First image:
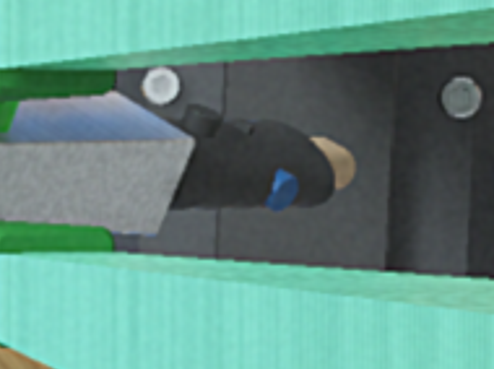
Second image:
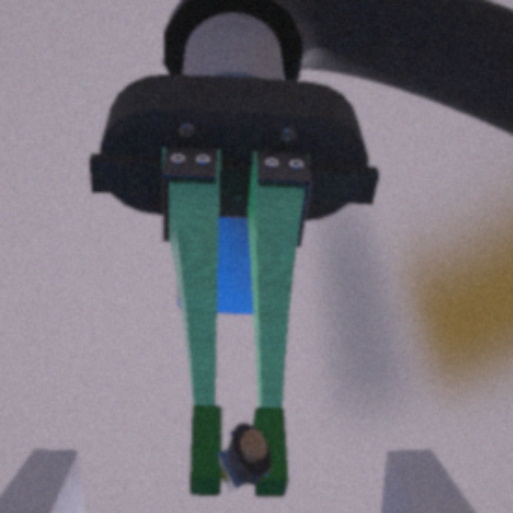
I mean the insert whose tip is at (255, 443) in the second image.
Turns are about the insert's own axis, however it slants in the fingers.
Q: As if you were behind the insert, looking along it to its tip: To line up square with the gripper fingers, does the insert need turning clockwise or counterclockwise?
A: Counterclockwise
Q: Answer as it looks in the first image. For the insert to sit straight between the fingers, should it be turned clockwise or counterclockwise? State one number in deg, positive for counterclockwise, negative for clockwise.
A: 26.7
